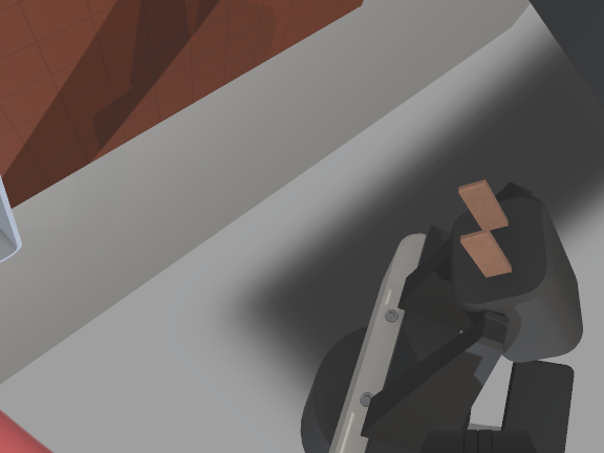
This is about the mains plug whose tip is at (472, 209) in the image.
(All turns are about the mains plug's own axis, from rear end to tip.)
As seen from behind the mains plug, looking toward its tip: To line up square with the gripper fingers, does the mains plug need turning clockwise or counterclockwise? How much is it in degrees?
Counterclockwise, 11°
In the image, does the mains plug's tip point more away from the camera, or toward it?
Toward
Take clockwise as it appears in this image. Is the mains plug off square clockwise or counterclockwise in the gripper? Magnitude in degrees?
Counterclockwise, 11°
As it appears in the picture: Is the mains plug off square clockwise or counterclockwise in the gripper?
Counterclockwise
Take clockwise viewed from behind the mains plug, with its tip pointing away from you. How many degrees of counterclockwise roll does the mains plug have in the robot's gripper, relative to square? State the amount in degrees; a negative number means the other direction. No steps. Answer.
-11
